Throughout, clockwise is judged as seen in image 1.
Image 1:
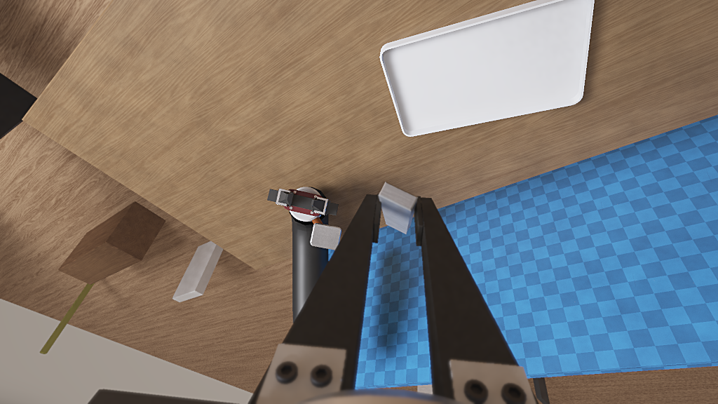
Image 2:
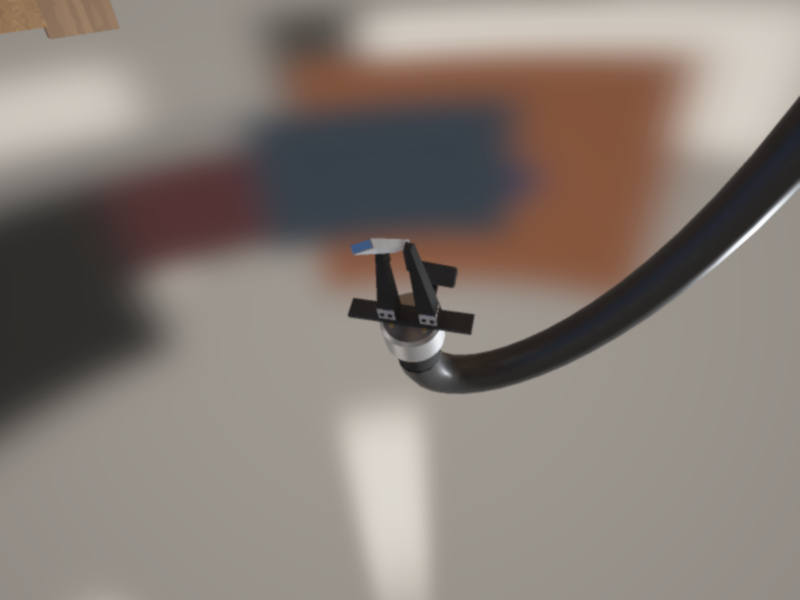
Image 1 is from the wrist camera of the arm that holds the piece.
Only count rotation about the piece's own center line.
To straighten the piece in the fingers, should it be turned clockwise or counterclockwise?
Counterclockwise
